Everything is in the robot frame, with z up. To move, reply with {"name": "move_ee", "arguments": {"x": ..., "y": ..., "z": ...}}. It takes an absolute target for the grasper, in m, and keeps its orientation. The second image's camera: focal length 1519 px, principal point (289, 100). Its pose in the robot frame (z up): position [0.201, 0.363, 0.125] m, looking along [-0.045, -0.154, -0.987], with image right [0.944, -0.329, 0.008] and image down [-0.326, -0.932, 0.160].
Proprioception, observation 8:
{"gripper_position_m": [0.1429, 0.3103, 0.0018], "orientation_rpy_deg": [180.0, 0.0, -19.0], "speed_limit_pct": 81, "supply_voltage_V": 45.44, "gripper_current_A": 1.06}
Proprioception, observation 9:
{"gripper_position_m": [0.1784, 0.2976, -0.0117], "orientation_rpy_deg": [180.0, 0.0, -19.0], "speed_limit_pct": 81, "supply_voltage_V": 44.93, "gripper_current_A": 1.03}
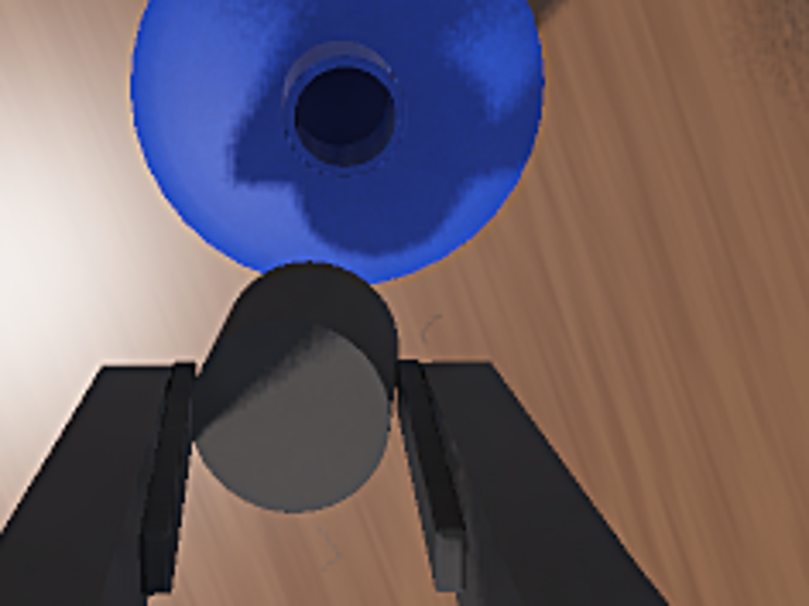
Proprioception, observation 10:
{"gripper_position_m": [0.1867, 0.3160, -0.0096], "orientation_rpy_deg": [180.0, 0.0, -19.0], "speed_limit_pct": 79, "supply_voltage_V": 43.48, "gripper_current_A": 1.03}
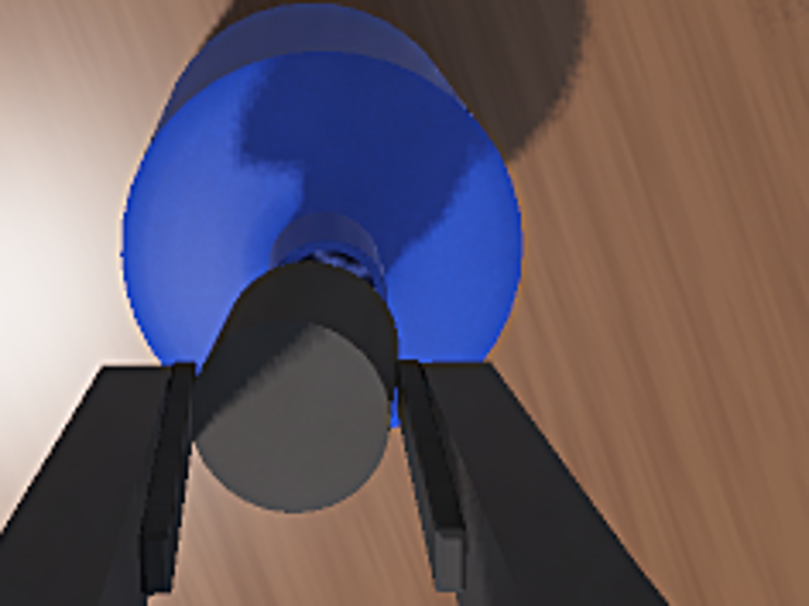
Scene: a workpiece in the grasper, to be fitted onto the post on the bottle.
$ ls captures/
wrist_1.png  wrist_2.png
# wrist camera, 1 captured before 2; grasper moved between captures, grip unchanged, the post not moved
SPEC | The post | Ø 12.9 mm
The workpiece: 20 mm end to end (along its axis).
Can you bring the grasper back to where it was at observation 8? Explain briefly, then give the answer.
Now at [0.1867, 0.3160, -0.0096]
Move by [-0.0438, -0.0057, 0.0114]
x: 0.1867 - 0.0438 = 0.1429
y: 0.3160 - 0.0057 = 0.3103
z: -0.0096 + 0.0114 = 0.0018
So: {"name": "move_ee", "arguments": {"x": 0.1429, "y": 0.3103, "z": 0.0018}}

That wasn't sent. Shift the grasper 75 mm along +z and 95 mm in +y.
{"name": "move_ee", "arguments": {"x": 0.1867, "y": 0.4110, "z": 0.0654}}

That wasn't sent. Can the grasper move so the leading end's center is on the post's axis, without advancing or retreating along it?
{"name": "move_ee", "arguments": {"x": 0.1889, "y": 0.3161, "z": -0.0096}}
